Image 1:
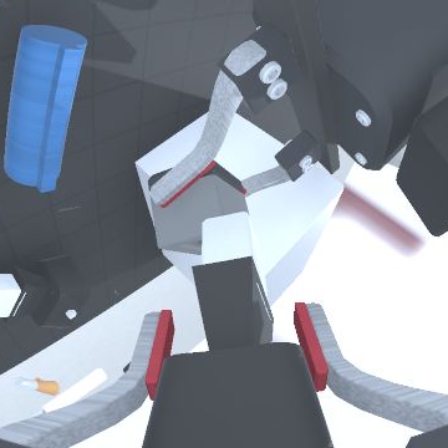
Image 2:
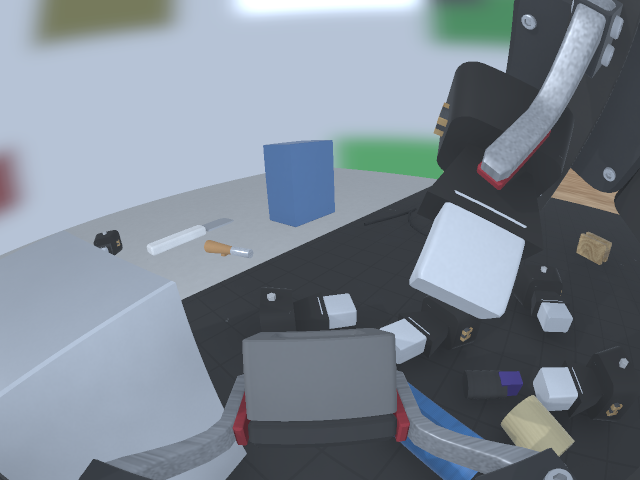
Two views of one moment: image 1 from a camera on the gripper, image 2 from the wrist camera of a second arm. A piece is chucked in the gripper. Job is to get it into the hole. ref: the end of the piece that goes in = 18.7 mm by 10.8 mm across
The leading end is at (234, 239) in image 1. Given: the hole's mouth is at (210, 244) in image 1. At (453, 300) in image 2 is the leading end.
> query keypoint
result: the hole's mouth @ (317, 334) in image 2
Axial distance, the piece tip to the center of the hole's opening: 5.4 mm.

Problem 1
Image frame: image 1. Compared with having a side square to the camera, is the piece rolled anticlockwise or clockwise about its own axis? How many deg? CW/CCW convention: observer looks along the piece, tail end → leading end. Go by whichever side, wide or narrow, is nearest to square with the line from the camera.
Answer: 11° anticlockwise
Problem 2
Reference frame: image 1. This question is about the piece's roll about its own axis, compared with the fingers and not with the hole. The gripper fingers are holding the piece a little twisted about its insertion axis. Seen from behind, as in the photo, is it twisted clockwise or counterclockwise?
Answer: Counterclockwise
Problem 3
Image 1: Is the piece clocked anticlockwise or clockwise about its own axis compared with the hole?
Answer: Clockwise
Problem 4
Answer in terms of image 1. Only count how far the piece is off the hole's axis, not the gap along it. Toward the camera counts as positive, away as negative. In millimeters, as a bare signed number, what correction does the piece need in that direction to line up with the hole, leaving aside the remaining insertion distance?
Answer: -30
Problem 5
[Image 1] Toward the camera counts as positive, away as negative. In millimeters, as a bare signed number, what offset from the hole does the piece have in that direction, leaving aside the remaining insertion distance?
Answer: 30
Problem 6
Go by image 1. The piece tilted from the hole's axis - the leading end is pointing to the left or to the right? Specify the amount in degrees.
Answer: 8° right
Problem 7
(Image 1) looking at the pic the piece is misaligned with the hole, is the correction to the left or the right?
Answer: to the left
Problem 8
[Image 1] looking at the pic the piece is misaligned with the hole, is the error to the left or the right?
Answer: to the right
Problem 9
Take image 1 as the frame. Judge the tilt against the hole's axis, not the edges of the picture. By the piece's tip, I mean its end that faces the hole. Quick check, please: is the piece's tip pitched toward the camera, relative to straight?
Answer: No
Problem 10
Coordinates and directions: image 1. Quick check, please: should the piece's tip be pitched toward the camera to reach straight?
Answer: Yes
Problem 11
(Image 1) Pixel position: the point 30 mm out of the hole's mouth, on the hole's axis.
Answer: (230, 335)
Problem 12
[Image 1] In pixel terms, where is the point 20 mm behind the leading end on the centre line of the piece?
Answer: (239, 313)
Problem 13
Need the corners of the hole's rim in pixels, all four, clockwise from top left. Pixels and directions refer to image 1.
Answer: (182, 246), (214, 236), (236, 242), (207, 250)
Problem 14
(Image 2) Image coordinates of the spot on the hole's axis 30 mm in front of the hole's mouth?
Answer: (313, 209)
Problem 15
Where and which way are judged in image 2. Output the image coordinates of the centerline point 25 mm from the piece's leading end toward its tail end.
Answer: (489, 194)
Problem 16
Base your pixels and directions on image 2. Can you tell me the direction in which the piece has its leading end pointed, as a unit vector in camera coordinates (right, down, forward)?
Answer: [-0.47, 0.86, -0.20]
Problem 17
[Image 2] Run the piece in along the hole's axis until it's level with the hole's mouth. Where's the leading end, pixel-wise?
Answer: (455, 328)
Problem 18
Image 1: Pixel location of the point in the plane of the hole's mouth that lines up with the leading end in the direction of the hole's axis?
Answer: (229, 218)
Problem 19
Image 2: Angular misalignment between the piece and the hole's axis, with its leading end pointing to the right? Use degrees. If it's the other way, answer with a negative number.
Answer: -30
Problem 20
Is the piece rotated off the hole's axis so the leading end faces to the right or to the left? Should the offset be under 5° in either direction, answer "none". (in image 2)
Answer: Left
